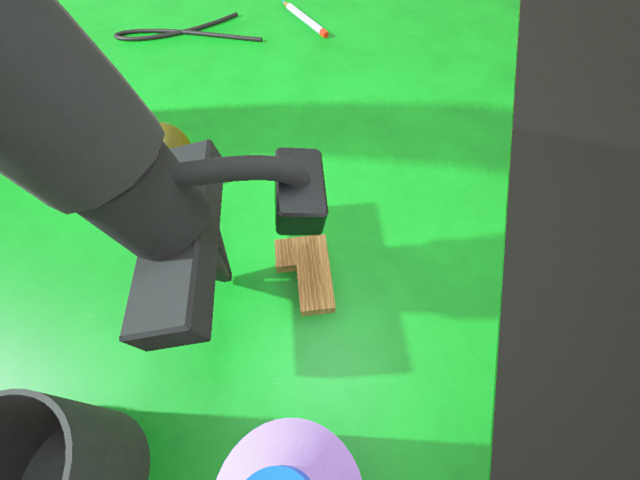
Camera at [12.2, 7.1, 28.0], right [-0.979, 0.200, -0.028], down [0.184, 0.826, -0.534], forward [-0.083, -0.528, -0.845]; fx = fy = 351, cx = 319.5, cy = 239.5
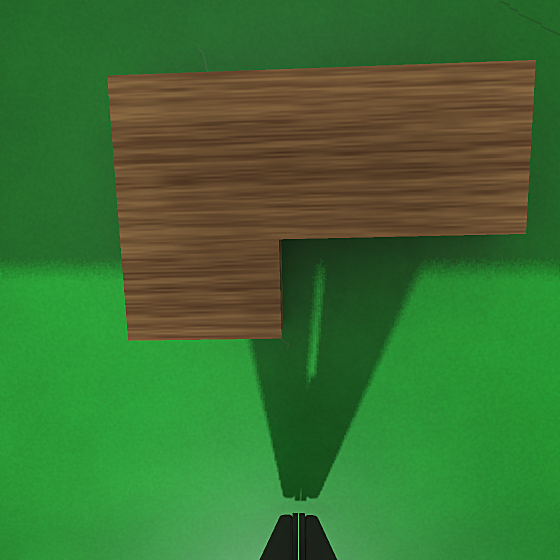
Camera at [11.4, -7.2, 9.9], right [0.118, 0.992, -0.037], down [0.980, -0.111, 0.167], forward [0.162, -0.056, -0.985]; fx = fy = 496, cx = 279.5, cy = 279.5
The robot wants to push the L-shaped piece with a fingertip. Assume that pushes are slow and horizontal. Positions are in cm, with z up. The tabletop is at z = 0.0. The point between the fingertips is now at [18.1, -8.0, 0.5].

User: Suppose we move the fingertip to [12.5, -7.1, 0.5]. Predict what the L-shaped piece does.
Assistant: It slides along with almost no turn.
